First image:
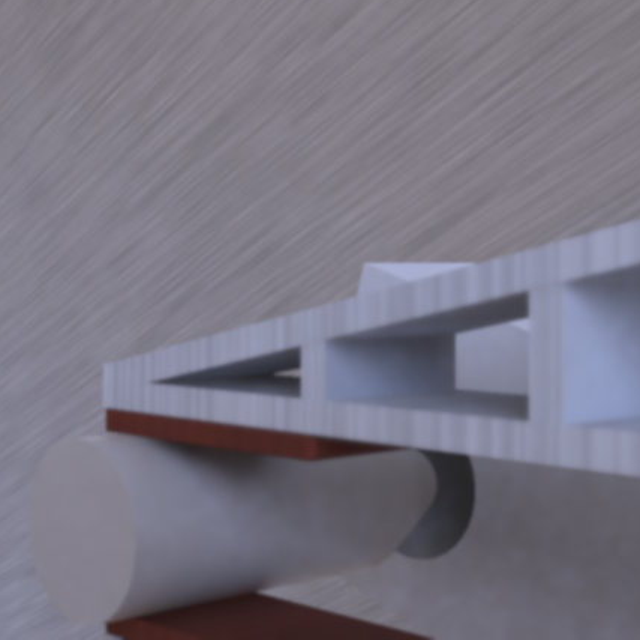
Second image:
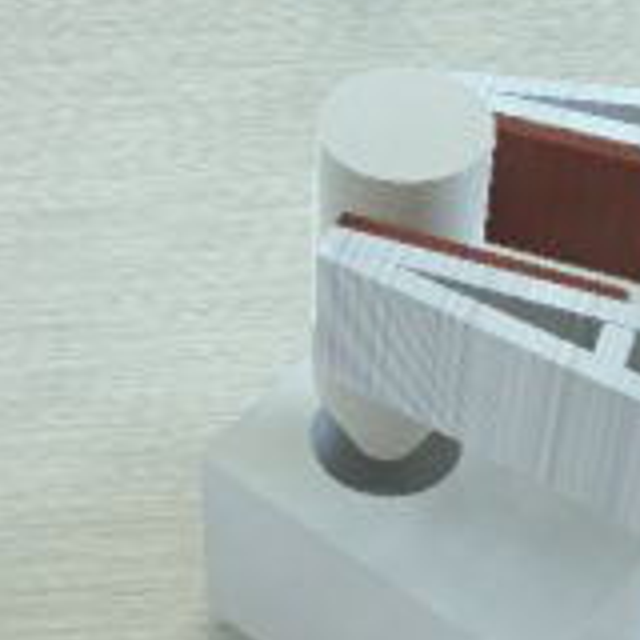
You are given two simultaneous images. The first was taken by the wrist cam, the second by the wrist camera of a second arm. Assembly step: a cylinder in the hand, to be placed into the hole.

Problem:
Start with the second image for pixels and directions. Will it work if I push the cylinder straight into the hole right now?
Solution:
Yes. It's lined up and straight, so guide it straight in.
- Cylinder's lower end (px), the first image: (411, 481)
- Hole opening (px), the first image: (413, 481)
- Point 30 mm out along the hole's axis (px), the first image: (209, 512)
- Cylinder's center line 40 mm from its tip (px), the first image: (125, 524)
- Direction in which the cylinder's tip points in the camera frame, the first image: [0.77, 0.00, 0.64]
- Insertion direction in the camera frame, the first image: [0.77, 0.00, 0.64]
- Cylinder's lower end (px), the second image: (385, 435)
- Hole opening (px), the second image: (386, 436)
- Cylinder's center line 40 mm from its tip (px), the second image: (402, 165)
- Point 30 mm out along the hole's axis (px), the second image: (398, 242)
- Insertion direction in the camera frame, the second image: [0.03, 0.70, 0.71]
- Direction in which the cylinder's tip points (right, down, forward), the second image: [0.03, 0.70, 0.71]
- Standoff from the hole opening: 0.0001 m
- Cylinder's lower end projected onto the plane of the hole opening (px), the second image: (385, 435)
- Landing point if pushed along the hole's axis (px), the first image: (412, 481)

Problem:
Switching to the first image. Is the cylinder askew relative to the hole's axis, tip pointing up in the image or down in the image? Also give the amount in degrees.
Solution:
0°

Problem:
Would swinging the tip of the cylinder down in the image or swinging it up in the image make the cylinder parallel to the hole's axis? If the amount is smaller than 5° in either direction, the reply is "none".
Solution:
none
